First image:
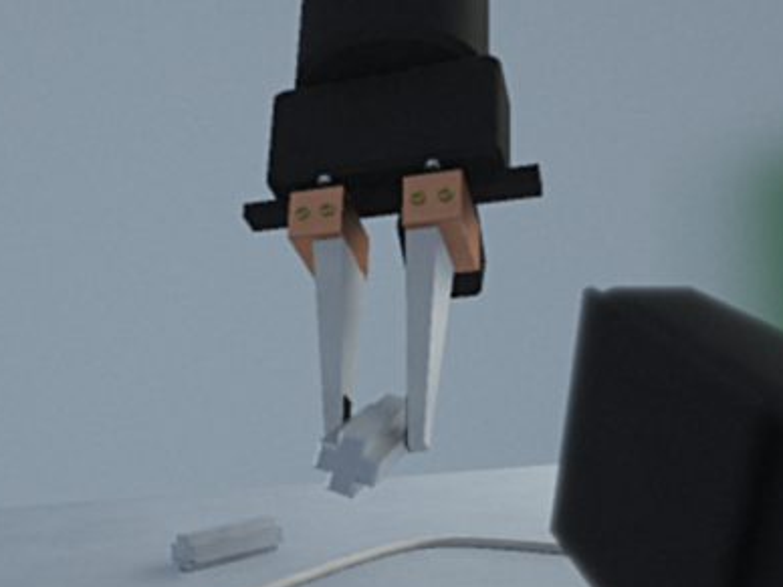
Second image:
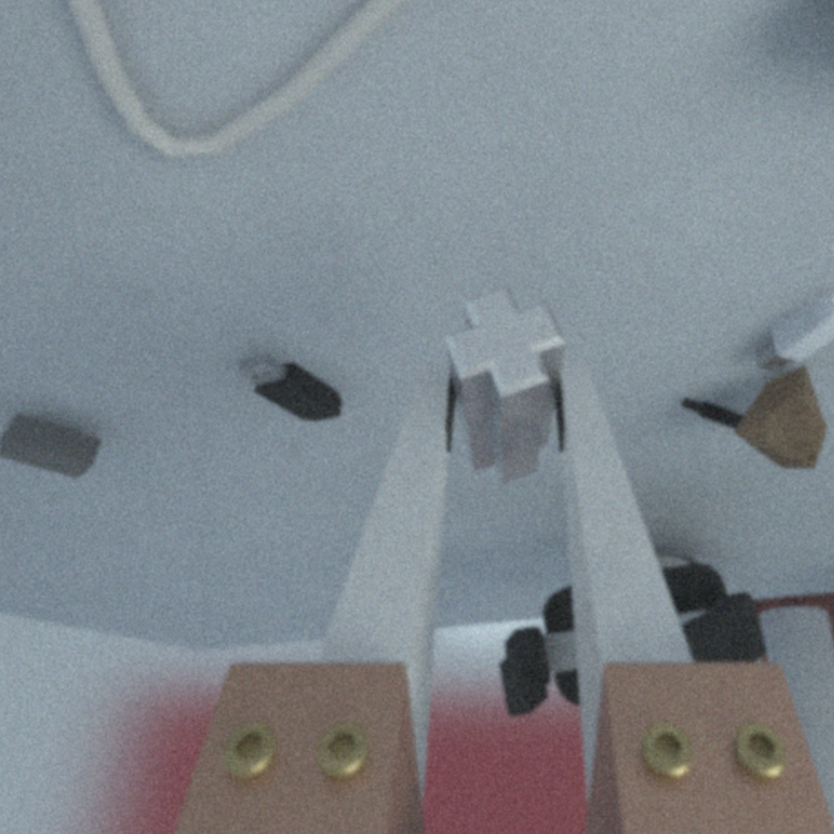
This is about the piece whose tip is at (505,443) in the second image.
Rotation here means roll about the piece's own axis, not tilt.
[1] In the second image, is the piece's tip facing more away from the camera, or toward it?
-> Away
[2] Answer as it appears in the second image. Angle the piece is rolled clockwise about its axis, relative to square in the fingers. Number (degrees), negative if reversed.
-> -21
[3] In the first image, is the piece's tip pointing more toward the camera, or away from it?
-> Toward
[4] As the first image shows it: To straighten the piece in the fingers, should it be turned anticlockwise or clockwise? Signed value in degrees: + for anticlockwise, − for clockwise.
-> 21
